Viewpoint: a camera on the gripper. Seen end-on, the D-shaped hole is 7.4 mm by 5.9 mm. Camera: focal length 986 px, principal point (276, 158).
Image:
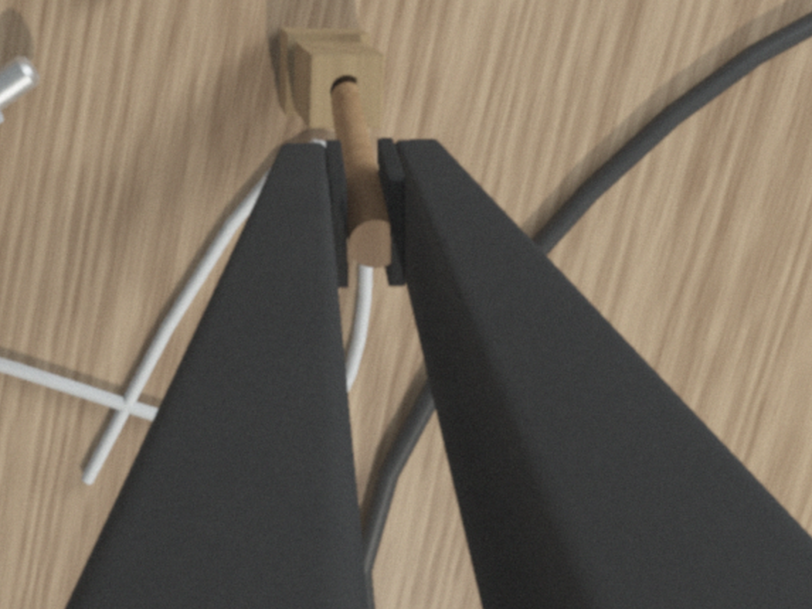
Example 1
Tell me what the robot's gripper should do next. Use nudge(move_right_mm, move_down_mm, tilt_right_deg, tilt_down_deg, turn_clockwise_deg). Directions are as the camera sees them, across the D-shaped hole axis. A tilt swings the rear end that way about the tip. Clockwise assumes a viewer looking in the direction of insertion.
nudge(1.5, 0.0, 7, -6, 4)
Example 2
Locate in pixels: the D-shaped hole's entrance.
(346, 91)
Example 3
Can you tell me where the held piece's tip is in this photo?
(347, 98)
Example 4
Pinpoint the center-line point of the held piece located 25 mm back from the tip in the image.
(354, 133)
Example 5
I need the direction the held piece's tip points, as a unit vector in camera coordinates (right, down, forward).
[0.02, -0.32, 0.95]
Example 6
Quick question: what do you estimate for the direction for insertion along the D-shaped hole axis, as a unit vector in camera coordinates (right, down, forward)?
[-0.10, -0.22, 0.97]
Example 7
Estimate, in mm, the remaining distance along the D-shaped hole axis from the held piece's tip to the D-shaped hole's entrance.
Can't tell exactly when looking along the axis: probably 2 to 25 mm. A side view would help.
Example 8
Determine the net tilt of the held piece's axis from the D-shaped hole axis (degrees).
9.0°
